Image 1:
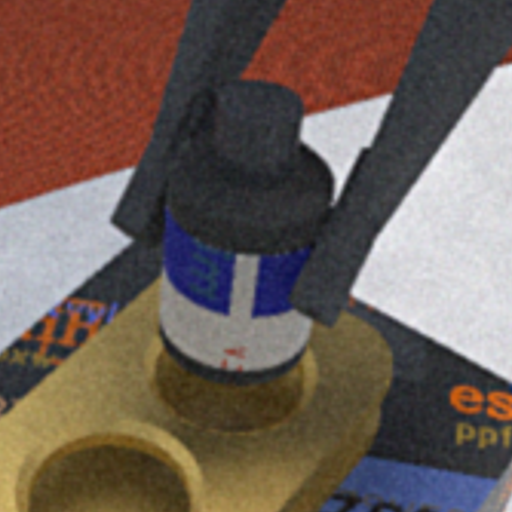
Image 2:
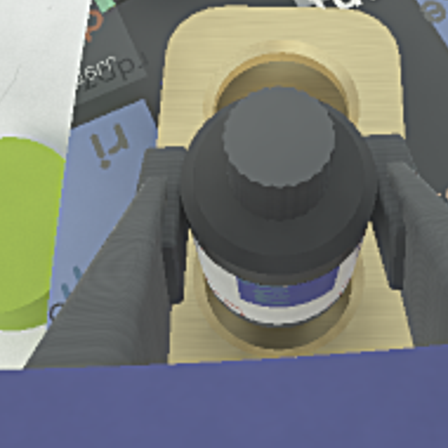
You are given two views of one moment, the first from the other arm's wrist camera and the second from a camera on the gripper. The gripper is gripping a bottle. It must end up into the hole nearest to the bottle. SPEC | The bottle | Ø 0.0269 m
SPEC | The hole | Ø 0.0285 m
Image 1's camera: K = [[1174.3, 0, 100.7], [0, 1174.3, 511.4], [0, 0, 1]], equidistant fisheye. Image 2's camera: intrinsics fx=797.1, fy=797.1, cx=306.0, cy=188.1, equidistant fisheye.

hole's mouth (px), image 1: (231, 367)
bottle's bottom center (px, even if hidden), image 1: (232, 339)
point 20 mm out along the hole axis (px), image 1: (239, 289)
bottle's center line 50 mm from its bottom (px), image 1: (260, 107)
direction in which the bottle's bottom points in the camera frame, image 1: [-0.01, 0.61, 0.79]
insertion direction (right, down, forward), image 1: [0.01, 0.58, 0.81]
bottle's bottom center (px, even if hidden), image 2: (278, 256)
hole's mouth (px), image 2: (278, 273)
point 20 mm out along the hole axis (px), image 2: (278, 237)
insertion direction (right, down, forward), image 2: [-0.03, 0.40, 0.92]
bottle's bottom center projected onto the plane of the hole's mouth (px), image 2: (278, 270)
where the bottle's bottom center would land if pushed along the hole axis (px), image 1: (229, 369)

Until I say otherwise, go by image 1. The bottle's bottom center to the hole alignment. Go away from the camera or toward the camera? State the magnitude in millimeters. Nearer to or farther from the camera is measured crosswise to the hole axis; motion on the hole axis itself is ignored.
away, 1 mm

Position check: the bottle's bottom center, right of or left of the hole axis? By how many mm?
0 mm

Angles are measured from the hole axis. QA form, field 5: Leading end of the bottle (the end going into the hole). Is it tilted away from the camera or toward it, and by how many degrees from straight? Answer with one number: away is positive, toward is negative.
-2°

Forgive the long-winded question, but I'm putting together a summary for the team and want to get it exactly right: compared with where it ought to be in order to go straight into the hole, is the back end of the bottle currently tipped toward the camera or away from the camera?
Away
